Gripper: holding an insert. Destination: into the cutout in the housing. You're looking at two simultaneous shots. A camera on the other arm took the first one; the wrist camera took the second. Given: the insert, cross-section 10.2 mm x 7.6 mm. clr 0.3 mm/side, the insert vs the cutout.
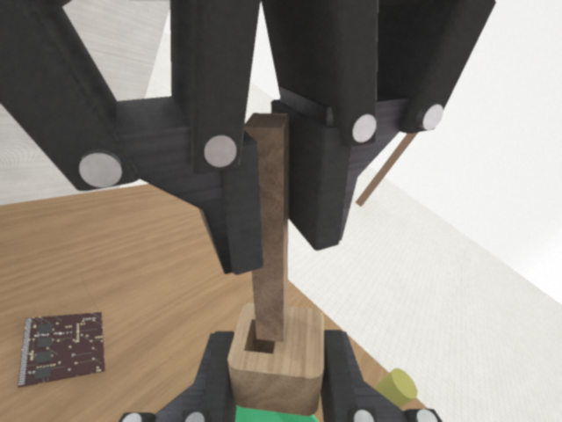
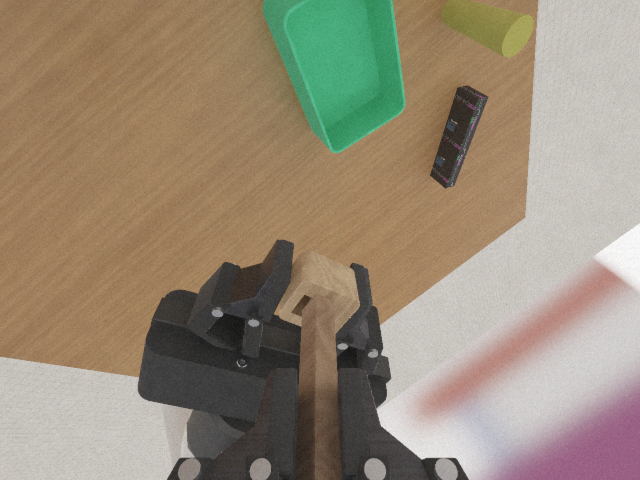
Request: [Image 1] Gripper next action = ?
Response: Move the insert 3.3 mm to the left and 2.9 mm nearer to the camera. Then push it straight in.
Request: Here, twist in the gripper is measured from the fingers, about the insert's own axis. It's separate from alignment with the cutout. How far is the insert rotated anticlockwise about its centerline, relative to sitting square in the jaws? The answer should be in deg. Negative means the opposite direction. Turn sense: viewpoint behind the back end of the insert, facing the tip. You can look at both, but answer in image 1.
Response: -31
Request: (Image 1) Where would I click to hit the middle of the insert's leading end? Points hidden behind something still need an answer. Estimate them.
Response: [272, 326]
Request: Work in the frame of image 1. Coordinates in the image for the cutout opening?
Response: [261, 335]
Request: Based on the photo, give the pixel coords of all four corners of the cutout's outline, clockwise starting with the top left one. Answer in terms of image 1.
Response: [251, 319], [278, 321], [273, 354], [243, 350]
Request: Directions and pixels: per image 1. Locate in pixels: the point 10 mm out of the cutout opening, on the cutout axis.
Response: [260, 311]
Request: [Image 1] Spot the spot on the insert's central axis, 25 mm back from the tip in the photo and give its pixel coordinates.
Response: [270, 261]
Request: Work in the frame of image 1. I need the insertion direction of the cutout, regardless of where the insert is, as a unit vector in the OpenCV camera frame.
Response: [0.00, 0.85, 0.52]
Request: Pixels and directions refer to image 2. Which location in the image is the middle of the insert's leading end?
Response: [317, 305]
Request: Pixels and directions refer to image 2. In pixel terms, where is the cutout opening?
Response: [306, 307]
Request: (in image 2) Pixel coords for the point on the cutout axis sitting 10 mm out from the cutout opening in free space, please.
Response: [306, 328]
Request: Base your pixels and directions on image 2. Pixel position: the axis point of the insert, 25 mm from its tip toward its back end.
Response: [317, 363]
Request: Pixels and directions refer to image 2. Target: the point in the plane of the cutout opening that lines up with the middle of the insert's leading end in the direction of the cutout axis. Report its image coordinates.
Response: [317, 304]
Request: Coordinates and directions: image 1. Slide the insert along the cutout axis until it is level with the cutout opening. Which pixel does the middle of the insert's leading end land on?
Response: [272, 326]
